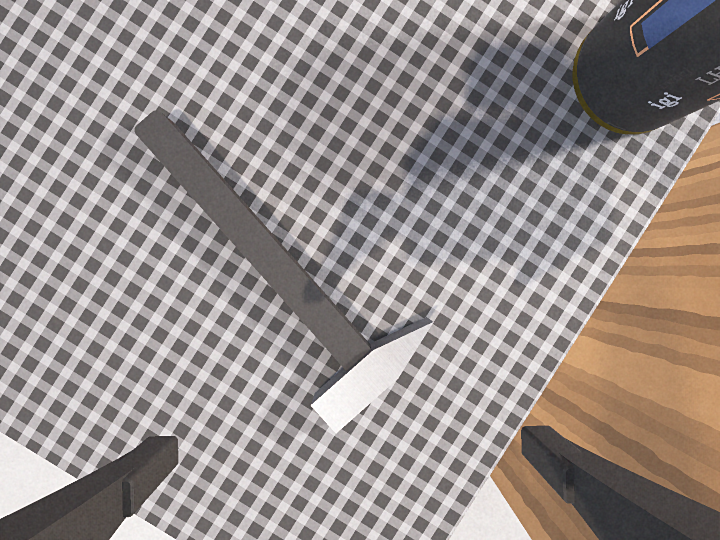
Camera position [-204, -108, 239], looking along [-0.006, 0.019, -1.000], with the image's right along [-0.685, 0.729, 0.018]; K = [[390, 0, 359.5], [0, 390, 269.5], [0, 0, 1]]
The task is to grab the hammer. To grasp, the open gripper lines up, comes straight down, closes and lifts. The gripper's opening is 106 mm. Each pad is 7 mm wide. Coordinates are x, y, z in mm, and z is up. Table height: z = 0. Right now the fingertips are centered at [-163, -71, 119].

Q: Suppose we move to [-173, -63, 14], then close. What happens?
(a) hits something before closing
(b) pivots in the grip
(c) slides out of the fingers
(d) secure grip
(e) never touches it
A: d

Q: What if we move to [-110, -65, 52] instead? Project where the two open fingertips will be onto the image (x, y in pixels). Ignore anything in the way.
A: [175, 473] and [396, 467]

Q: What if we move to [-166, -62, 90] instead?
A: [233, 424] and [508, 417]

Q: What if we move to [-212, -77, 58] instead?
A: [299, 301] and [526, 296]

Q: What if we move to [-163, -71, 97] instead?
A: [205, 422] and [495, 414]
